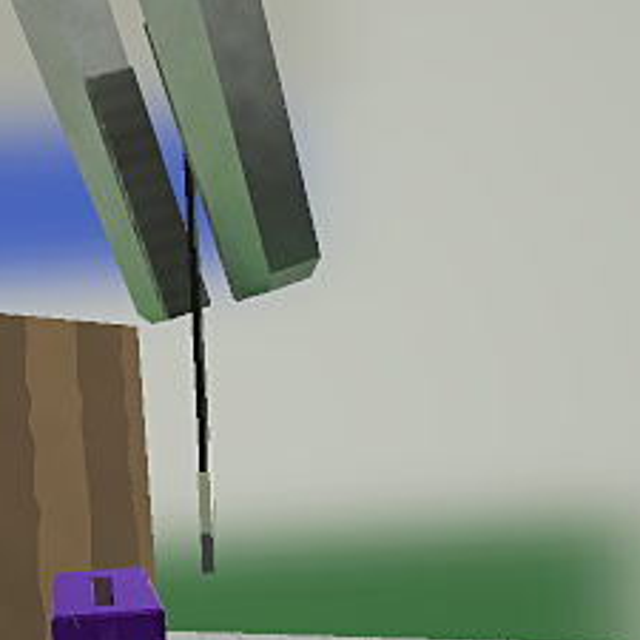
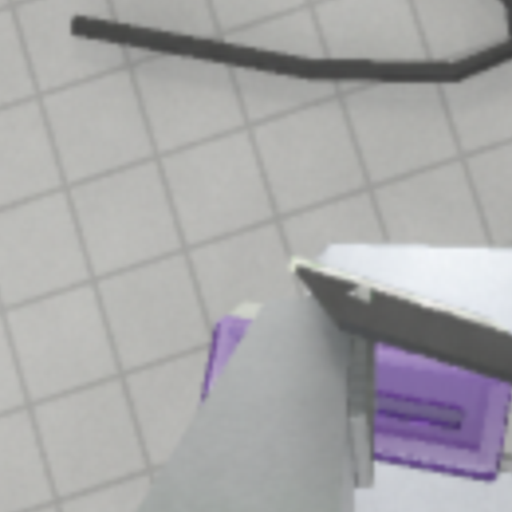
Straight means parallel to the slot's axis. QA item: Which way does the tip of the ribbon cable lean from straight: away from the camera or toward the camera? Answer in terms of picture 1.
The tip leans 9° away from the camera.
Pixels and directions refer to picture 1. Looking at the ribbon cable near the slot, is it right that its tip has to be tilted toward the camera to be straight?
Yes
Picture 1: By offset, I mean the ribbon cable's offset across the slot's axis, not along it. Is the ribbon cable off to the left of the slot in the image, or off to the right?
It's off to the right.
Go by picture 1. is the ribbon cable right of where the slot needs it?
yes
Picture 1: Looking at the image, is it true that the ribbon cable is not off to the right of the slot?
No
